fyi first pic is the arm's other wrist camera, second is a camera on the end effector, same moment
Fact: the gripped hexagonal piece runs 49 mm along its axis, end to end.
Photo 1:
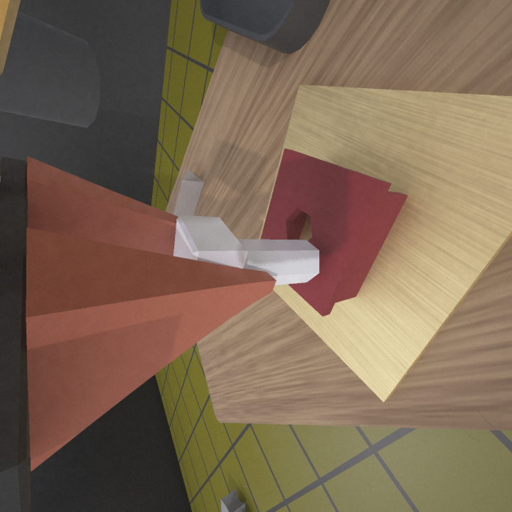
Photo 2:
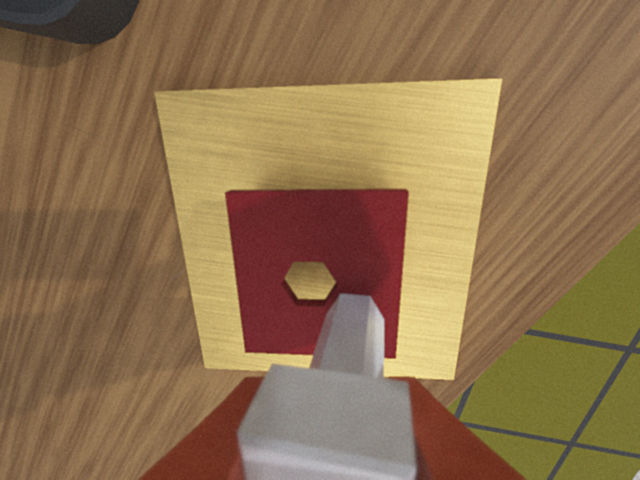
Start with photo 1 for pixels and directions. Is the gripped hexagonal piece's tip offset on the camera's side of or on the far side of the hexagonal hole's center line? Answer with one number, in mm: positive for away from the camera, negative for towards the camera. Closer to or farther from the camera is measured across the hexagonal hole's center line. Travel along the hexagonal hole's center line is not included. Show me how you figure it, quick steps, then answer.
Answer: Photo 1: tip at [306, 261], hexagonal hole at [298, 228]
Photo 2: tip at [354, 316], hexagonal hole at [309, 284]
Let g be the gap along the axis, d the offset away from photo 1's camera, and s the offset downward in photo 1
s ≈ 13.8 mm
In photo 1 it looks -3.1 mm out along the axis: 0.71 g + 0.7 d - 0.06 s = -3.1
In photo 2 it looks 15.3 mm across the axis (right is positive): -0.7 d + 0.71 s = 15.3
Solving: g = 4.5 mm, d = -7.9 mm
Answer: -7.9
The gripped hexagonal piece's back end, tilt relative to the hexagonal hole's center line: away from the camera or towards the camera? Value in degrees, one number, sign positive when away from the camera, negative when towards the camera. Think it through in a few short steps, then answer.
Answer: If it were straight, the gripped hexagonal piece would be seen about 44° from end-on
It's seen about 50° from end-on
Its back end leans 50 - 44 = 6° away from the camera, so its tip points towards the camera
Answer: 6
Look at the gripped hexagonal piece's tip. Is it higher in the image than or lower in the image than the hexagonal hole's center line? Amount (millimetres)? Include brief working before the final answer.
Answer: Tip at [306, 261], hexagonal hole at [298, 228]
Gap along the axis ≈ 4.5 mm
Pushed straight in, it lands at [314, 260]
Its miss has a component of 32.9 px down in the image
Scale that way ≈ 2.39 px/mm
Offset = 32.9 / 2.39 = 13.8 mm
Answer: 13.8 mm lower
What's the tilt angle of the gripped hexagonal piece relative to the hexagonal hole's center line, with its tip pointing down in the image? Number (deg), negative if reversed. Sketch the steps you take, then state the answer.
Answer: Tip at [306, 261]
30 mm back along its center line: [237, 263]
If it were straight, that would be at [242, 269]
The difference has a component of 5.4 px up in the image
At about 2.97 px/mm, that's 5.4 / 2.97 = 1.8 mm
Its back end leans asin(1.8 / 30) = 3° that way, so its tip points down in the image
Answer: 3
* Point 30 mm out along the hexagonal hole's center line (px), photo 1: [238, 229]
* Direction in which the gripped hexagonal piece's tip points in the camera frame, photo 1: [0.88, -0.02, 0.48]
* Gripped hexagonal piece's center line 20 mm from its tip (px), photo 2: [346, 365]
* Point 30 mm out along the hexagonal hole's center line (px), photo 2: [292, 352]
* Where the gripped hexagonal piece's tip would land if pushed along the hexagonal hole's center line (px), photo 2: [354, 308]
